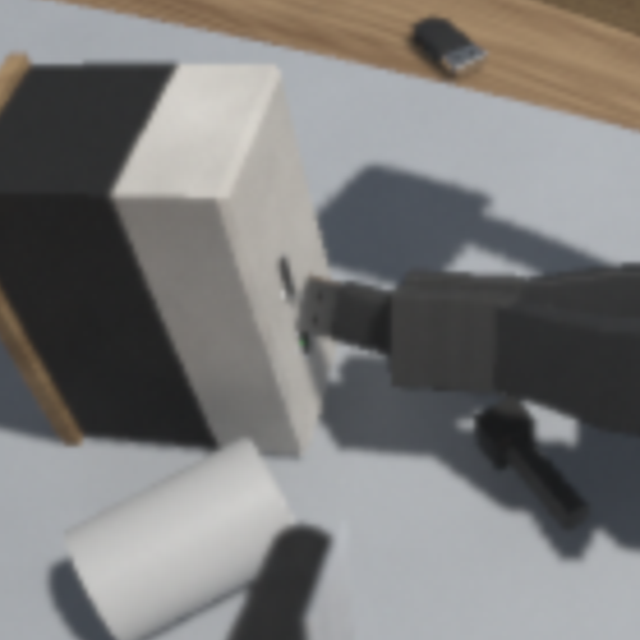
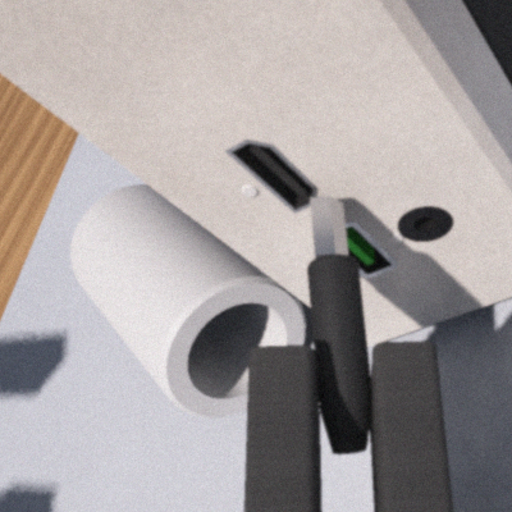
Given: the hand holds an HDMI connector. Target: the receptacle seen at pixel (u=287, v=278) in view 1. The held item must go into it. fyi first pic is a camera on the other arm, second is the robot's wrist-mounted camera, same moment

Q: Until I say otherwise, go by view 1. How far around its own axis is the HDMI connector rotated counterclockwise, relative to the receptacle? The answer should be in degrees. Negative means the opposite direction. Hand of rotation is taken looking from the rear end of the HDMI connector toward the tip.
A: -33
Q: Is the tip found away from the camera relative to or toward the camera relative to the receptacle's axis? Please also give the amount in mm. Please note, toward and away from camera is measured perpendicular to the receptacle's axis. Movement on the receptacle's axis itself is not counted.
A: 8.2 mm away
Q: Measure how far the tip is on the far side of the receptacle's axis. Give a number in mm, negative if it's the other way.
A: 8.2
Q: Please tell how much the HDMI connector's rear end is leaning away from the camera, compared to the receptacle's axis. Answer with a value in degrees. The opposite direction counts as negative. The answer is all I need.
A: 7
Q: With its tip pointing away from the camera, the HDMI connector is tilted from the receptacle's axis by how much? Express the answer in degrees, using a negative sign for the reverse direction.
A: -7
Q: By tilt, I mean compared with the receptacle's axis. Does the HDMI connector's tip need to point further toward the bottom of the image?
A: Yes
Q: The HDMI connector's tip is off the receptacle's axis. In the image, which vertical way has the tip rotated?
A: Up
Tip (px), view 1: (302, 300)
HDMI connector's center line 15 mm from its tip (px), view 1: (361, 316)
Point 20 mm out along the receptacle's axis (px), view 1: (367, 282)
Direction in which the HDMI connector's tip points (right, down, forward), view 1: [-0.97, -0.26, -0.01]
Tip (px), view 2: (327, 218)
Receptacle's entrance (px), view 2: (278, 175)
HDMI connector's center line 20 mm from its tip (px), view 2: (340, 349)
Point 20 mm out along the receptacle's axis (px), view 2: (277, 297)
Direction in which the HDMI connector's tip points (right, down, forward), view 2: [-0.11, -0.95, 0.28]
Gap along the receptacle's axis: 1.7 mm
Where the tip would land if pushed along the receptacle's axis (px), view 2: (326, 208)
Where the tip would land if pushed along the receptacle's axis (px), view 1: (296, 300)
